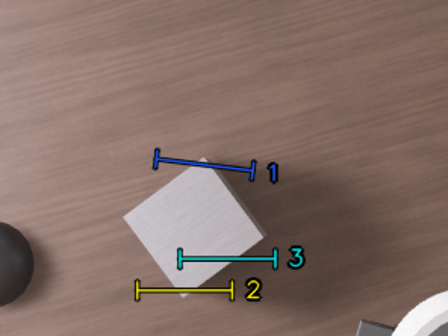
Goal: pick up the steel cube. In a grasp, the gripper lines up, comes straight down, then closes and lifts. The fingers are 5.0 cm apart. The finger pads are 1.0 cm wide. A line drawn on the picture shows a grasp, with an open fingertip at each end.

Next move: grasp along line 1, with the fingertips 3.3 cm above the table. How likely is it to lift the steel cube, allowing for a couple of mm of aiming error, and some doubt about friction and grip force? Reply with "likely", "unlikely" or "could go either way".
unlikely
